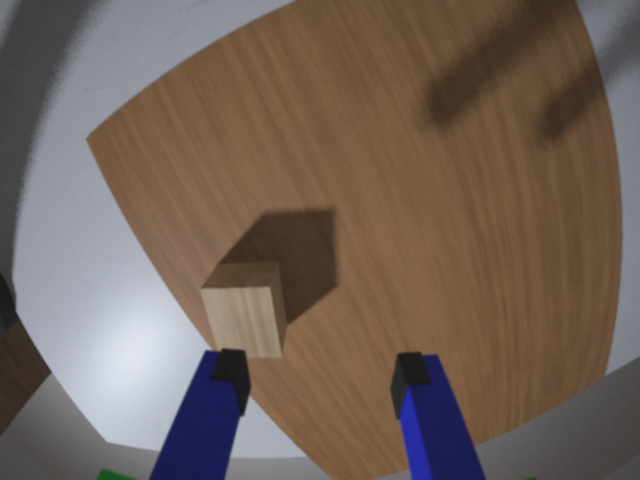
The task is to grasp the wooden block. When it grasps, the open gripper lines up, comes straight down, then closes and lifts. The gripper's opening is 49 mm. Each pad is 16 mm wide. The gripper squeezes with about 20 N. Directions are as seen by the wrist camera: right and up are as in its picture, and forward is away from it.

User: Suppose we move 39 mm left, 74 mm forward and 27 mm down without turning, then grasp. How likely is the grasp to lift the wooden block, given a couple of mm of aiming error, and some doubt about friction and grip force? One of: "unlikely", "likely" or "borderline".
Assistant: unlikely

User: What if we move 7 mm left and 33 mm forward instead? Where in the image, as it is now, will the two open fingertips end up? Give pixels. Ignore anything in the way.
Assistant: (249, 340) and (361, 343)

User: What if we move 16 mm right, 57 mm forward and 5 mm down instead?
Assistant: (304, 335) and (398, 335)

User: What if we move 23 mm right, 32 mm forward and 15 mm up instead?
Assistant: (316, 309) and (428, 309)

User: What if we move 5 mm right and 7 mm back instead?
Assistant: (260, 378) and (413, 379)
